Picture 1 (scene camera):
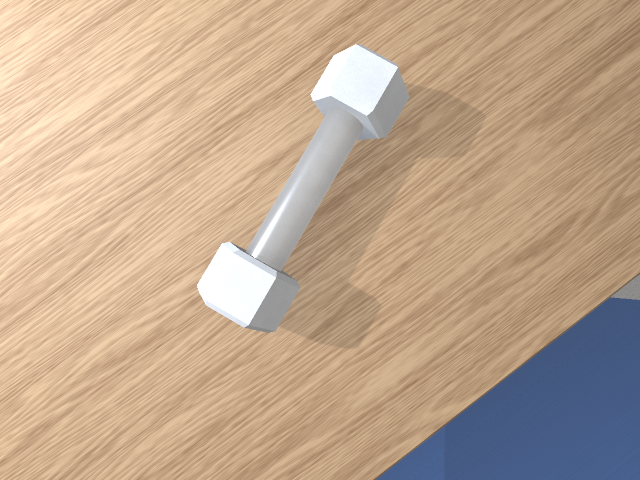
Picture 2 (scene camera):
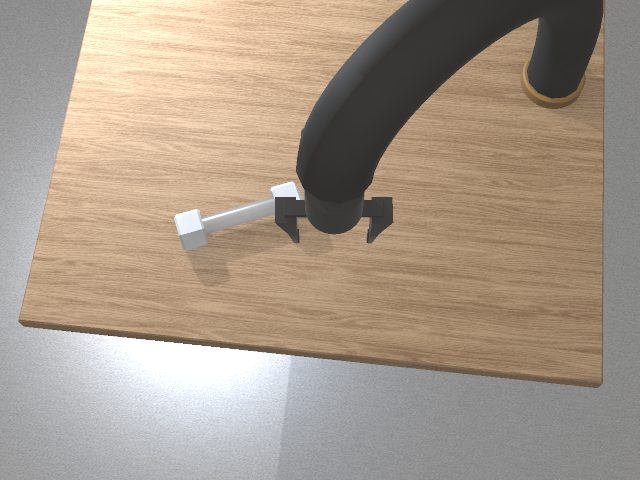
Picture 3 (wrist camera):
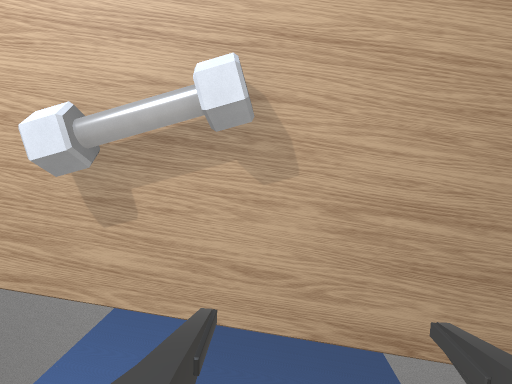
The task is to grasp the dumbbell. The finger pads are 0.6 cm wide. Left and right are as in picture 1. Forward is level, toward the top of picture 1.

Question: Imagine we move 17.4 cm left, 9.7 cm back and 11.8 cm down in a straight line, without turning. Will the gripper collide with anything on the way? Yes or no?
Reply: No
